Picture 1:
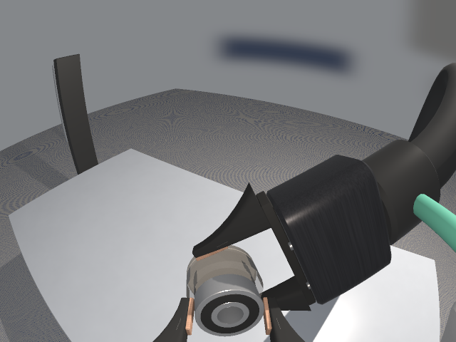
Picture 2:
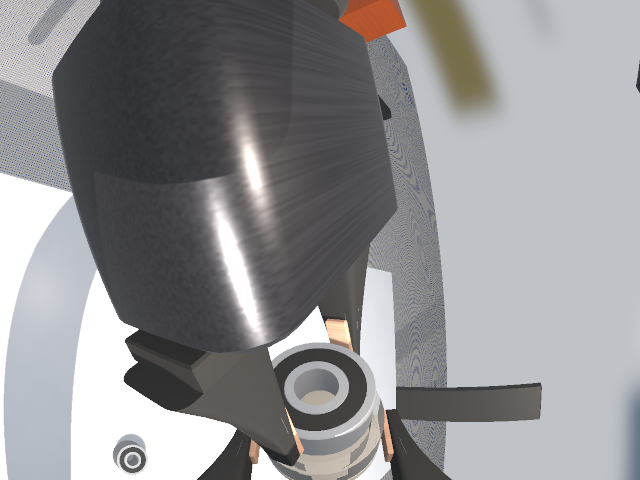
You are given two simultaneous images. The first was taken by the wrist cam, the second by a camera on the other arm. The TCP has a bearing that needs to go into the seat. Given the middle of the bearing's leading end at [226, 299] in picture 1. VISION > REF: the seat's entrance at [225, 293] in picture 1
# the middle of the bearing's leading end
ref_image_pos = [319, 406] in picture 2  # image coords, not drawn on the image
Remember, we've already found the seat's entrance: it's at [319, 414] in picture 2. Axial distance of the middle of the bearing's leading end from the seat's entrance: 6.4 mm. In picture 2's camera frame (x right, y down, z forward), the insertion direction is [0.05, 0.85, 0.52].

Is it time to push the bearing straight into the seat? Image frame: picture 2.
Yes. It's lined up and straight, so slide it straight in.
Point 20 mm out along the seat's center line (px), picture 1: [230, 313]
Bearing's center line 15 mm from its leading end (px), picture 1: [230, 315]
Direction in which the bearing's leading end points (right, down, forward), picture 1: [-0.15, -0.15, 0.98]
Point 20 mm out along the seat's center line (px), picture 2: [316, 388]
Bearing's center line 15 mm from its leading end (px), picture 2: [316, 386]
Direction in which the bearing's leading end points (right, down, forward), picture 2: [0.06, 0.85, 0.52]
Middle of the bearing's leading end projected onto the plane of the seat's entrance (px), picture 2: [319, 414]
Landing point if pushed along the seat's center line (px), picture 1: [225, 292]
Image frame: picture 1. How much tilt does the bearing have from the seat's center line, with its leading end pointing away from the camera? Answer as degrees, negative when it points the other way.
0
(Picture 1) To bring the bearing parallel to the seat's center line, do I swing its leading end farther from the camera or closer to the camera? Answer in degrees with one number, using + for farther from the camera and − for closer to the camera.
0
